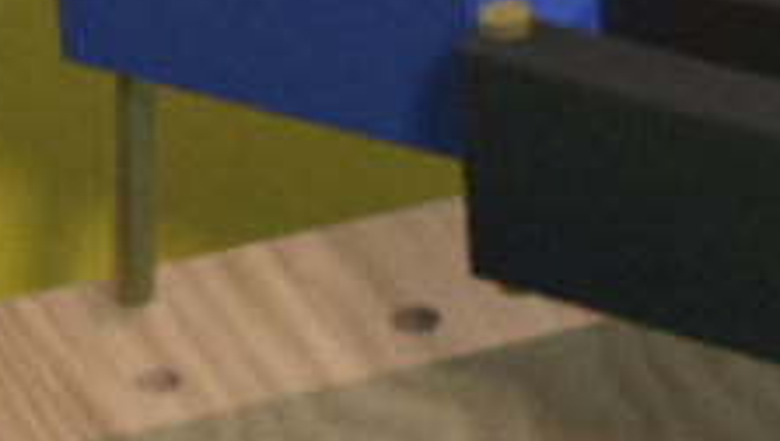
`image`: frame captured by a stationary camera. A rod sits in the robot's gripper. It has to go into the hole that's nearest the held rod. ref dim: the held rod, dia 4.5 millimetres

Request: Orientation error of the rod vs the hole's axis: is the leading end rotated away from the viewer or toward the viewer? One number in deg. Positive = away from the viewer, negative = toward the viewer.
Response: 1
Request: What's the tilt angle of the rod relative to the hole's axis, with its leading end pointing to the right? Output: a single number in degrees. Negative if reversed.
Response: -3
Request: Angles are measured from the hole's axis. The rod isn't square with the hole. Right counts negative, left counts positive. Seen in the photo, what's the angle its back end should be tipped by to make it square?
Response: 3°
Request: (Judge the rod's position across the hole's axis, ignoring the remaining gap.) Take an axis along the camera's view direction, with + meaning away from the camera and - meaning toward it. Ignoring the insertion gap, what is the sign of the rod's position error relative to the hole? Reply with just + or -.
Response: +
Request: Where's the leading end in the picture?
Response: (133, 295)
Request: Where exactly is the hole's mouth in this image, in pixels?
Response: (158, 379)
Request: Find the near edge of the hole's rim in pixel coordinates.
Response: (158, 392)
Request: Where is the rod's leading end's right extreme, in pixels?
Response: (156, 295)
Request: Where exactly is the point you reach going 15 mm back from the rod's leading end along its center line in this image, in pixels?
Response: (133, 165)
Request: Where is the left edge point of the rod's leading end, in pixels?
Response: (110, 296)
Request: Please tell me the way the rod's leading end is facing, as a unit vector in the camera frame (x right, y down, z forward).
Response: [-0.09, 0.89, 0.46]
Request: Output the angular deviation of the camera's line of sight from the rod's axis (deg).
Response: 58
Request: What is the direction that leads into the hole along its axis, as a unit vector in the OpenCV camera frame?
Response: [-0.04, 0.89, 0.45]
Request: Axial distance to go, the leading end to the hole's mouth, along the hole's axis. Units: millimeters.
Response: 8.9 mm
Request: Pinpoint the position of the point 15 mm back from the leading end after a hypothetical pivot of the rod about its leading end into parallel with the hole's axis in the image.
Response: (126, 164)
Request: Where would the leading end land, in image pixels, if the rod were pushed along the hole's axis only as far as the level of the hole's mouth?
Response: (137, 373)
